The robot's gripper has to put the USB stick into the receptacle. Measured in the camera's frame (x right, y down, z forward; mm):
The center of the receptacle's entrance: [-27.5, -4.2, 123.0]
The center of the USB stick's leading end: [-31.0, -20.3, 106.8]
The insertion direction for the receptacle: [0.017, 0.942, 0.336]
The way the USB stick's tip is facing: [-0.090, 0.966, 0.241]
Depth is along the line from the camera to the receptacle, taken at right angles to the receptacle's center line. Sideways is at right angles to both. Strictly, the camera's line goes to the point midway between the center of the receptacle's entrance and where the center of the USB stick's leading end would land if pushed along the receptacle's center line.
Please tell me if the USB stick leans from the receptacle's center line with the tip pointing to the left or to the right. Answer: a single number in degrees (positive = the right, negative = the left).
-7.4

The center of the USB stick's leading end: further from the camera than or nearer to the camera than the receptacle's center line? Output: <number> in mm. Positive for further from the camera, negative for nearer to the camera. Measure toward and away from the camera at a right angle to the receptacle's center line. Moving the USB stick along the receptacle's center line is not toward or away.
-8.6

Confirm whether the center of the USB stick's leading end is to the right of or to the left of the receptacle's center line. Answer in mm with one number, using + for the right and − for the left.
-5.5

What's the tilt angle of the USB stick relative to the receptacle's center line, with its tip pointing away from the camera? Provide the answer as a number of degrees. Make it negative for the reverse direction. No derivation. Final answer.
-3.9
